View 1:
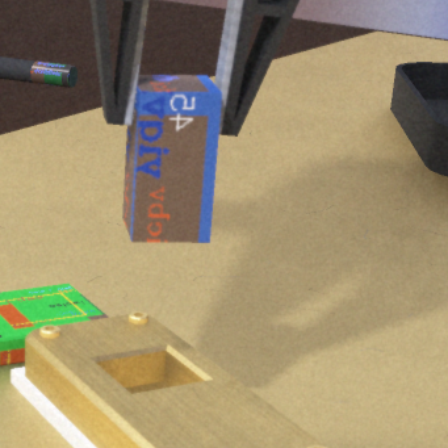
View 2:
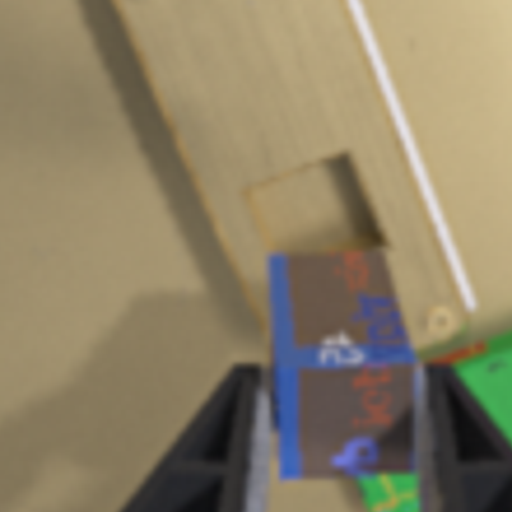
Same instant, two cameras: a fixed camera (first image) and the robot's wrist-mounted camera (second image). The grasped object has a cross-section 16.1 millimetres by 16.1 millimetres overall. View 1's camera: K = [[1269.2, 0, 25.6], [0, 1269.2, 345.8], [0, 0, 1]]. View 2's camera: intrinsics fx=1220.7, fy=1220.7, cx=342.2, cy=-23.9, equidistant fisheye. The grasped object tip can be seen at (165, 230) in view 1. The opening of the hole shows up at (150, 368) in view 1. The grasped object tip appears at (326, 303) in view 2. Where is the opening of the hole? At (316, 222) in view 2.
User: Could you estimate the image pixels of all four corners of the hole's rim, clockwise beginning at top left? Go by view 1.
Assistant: (95, 358), (166, 346), (207, 378), (133, 391)

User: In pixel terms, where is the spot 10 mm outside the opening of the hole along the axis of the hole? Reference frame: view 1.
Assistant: (153, 326)

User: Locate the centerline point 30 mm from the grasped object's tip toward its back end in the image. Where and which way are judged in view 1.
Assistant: (174, 87)

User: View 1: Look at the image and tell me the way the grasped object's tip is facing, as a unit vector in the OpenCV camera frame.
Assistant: [-0.02, 0.92, 0.40]

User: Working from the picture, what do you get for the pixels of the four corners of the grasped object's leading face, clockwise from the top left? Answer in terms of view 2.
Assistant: (267, 254), (384, 249), (382, 350), (270, 355)

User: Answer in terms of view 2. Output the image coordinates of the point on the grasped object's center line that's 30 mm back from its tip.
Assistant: (346, 419)

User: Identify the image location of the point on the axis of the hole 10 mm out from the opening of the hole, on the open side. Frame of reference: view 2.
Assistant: (320, 247)

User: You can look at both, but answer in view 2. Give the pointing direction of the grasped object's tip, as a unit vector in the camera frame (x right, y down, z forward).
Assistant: [-0.09, -0.21, 0.97]

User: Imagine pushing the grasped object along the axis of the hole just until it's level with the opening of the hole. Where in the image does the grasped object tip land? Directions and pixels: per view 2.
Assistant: (310, 212)

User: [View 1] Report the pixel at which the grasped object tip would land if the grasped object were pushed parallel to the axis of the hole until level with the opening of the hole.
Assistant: (155, 371)

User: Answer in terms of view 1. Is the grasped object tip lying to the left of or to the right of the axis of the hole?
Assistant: Right

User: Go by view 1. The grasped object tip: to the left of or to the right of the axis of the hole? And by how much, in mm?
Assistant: Right, 1.2 mm

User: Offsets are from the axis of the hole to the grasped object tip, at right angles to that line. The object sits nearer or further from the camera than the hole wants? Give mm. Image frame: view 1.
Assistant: Nearer, 1.6 mm.

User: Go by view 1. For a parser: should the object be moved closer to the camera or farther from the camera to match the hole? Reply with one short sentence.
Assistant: It should be moved farther from the camera.

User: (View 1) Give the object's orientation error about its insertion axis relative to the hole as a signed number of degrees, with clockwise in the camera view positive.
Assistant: 20.6°

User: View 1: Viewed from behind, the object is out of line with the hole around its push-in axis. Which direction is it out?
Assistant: Clockwise
